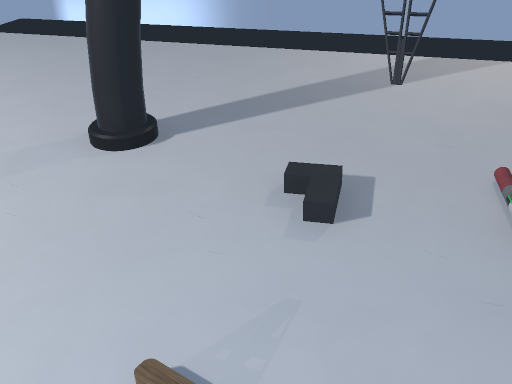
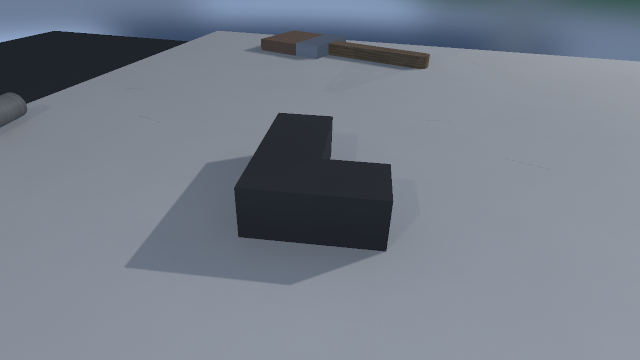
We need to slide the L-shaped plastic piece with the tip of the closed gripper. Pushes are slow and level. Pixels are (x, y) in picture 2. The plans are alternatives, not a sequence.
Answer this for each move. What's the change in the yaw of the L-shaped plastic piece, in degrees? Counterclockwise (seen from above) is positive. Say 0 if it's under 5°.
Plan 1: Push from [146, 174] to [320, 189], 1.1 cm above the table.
36
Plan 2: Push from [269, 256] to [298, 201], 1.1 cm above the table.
0
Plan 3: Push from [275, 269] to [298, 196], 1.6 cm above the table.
0
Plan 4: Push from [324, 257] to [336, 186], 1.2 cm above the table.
12
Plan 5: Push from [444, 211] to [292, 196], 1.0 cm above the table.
-36
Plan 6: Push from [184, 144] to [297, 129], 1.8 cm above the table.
-21
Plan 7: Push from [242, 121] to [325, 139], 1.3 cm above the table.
-33
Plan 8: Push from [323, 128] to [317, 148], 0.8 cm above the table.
0
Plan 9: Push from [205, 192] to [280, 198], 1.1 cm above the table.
21
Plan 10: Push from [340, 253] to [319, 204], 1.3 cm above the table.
0
